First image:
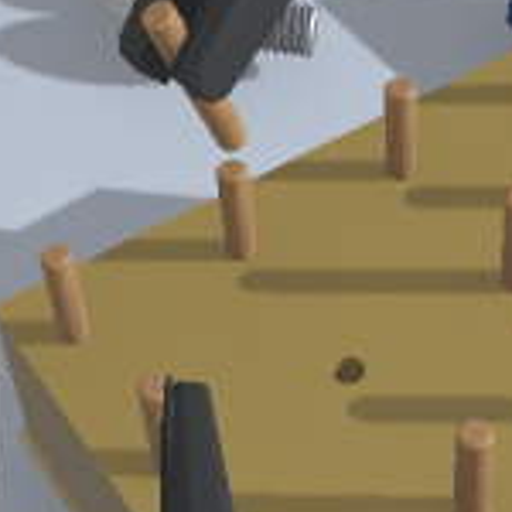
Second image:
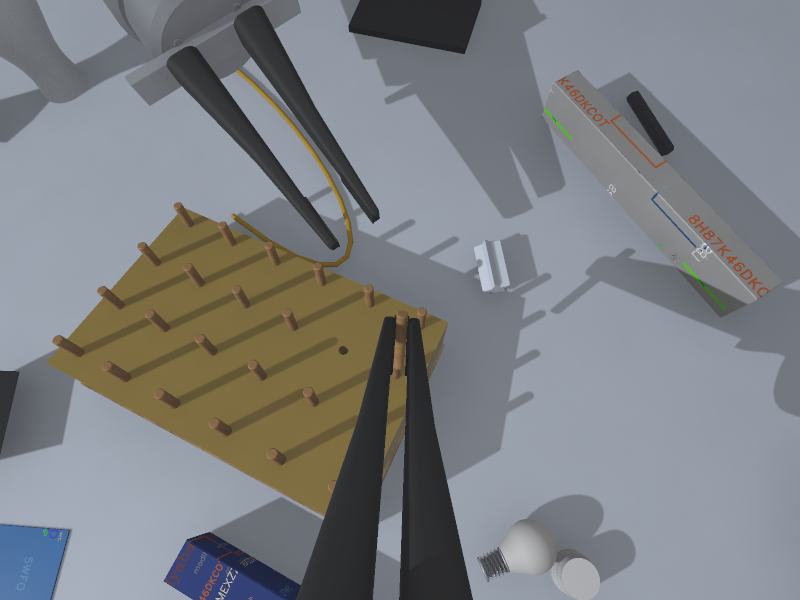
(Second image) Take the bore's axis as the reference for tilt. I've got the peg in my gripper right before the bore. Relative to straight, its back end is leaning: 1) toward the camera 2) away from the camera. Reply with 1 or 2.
2
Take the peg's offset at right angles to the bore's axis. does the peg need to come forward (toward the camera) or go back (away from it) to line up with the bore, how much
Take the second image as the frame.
back, 19 mm
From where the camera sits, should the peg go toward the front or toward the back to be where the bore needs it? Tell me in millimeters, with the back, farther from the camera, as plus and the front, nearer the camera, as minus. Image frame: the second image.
+19 mm
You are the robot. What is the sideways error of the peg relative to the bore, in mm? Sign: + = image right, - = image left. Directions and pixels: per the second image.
+26 mm
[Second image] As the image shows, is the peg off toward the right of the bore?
Yes
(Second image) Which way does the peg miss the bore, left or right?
right
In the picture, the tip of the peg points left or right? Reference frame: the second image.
left
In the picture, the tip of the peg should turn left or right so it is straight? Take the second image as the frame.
right
